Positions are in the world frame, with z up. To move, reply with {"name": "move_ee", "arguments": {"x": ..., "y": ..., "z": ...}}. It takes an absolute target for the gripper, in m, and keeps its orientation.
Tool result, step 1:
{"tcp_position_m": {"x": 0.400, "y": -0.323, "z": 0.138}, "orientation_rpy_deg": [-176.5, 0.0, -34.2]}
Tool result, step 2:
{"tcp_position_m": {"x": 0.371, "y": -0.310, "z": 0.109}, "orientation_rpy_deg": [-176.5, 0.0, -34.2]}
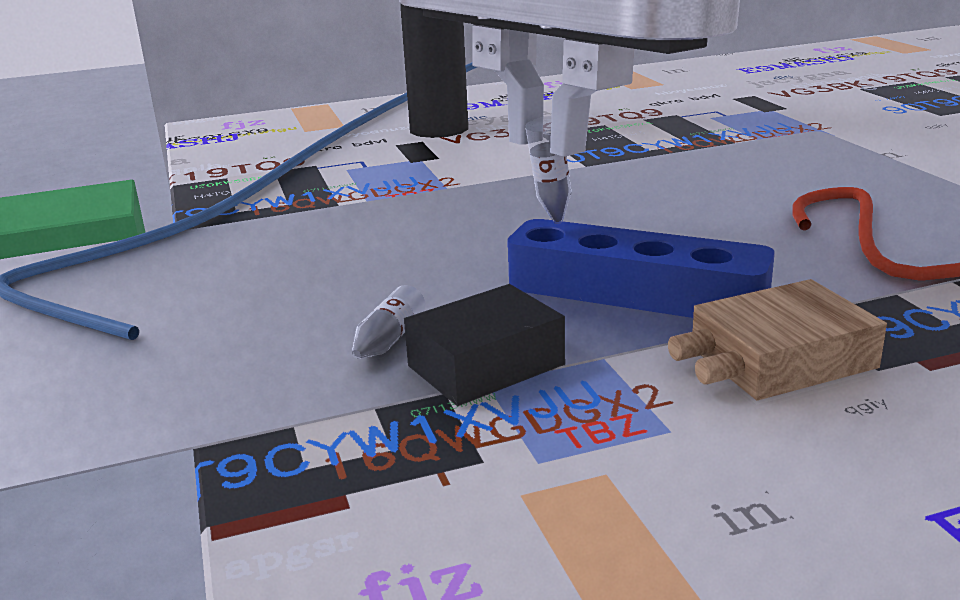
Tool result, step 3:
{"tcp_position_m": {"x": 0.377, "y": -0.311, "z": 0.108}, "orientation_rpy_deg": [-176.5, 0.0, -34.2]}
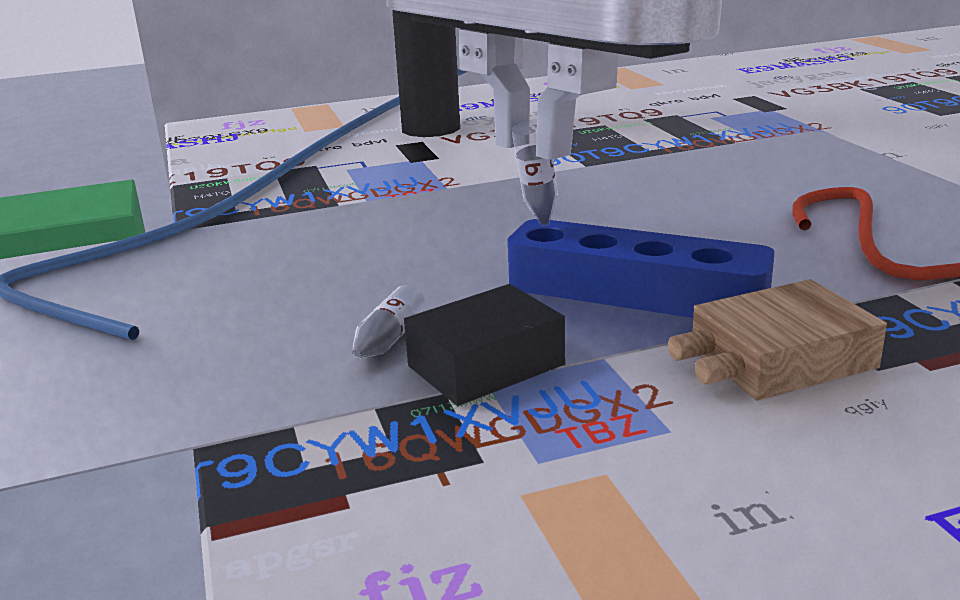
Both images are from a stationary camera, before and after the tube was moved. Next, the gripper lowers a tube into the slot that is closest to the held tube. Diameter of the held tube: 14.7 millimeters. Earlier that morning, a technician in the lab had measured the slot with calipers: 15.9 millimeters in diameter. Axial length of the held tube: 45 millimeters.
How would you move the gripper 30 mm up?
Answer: {"name": "move_ee", "arguments": {"x": 0.377, "y": -0.311, "z": 0.138}}
